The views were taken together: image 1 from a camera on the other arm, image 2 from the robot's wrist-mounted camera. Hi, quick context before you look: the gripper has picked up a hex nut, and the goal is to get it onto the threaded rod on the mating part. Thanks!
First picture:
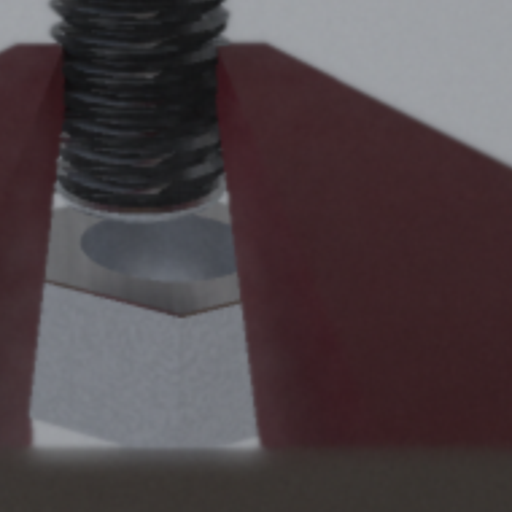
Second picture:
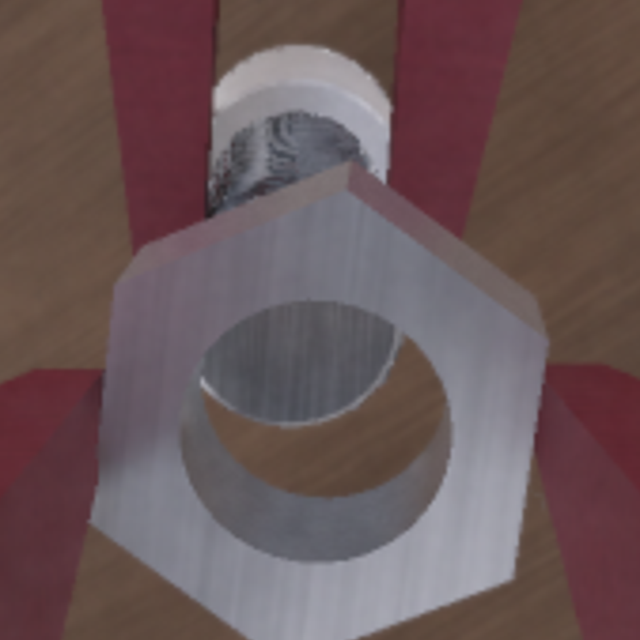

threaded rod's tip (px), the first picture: [140, 190]
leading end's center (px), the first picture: [168, 244]
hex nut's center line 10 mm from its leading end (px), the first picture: [164, 324]
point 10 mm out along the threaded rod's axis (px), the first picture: [141, 272]
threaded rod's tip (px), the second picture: [289, 320]
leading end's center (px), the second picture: [324, 379]
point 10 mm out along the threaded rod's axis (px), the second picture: [288, 348]
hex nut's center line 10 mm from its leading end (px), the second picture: [319, 410]
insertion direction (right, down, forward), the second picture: [0.02, -0.22, 0.97]
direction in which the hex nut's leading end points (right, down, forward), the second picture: [0.07, -0.20, 0.98]
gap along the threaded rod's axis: 8 mm
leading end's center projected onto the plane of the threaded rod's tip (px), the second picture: [323, 356]
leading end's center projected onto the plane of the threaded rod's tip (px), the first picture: [168, 180]

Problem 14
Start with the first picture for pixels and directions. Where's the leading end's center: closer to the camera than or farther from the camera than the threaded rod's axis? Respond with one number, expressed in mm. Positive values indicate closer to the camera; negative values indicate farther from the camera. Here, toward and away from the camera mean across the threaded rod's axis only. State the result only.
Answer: -3

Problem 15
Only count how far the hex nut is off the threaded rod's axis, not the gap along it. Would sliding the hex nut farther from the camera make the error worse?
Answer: Yes

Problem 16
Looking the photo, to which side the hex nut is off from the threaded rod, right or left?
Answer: Right

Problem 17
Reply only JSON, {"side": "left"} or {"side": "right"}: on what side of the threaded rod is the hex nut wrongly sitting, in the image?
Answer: {"side": "right"}

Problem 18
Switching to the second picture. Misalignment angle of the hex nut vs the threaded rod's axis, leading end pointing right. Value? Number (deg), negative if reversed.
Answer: +3

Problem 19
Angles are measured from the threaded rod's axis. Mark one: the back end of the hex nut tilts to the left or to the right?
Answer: left
